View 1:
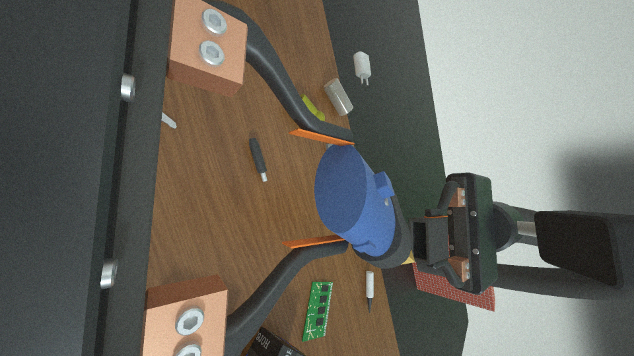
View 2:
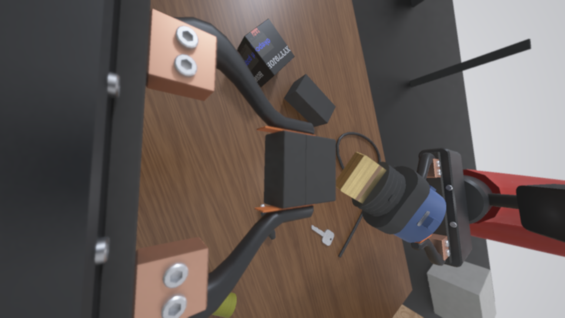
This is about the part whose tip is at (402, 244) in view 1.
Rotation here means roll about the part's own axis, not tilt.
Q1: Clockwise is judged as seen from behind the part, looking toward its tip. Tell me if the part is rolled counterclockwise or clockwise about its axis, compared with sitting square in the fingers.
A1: Counterclockwise
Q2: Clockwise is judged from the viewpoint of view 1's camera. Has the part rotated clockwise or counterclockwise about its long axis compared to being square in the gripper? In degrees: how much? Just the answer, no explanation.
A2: Counterclockwise, 25.6°
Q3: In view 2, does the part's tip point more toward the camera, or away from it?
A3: Toward
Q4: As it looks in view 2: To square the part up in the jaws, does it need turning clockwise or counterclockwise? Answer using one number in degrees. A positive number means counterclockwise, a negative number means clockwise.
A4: 25.6
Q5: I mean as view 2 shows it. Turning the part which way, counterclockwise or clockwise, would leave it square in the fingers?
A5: Counterclockwise
